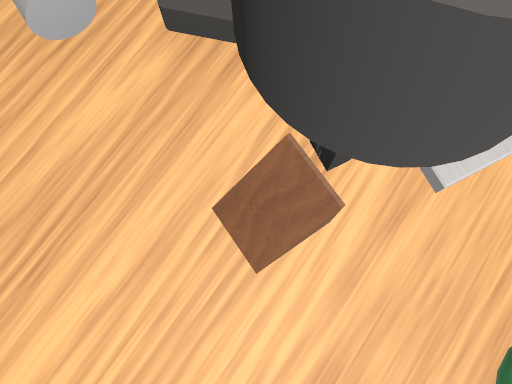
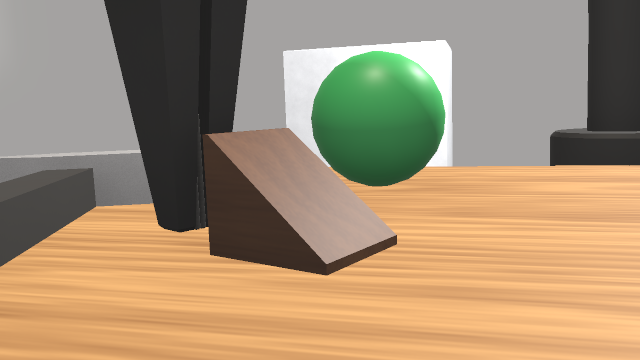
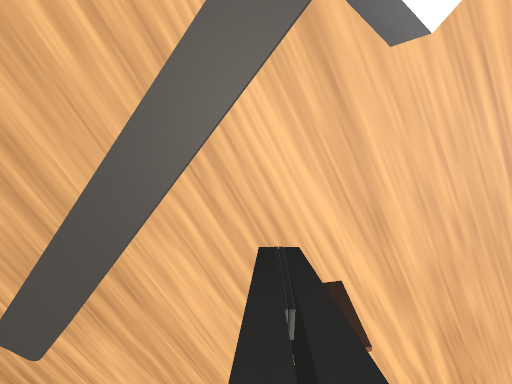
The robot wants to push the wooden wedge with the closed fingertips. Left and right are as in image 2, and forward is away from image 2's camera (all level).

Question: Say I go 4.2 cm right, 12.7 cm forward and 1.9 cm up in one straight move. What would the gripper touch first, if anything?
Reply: The ball
